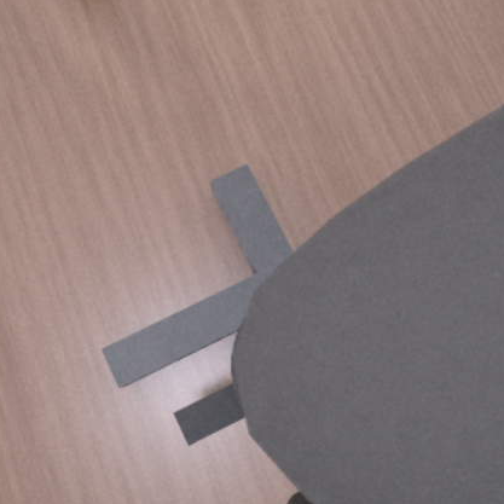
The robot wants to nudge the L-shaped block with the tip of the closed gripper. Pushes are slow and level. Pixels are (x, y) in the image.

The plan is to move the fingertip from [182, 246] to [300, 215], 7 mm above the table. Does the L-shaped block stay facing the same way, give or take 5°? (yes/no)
no
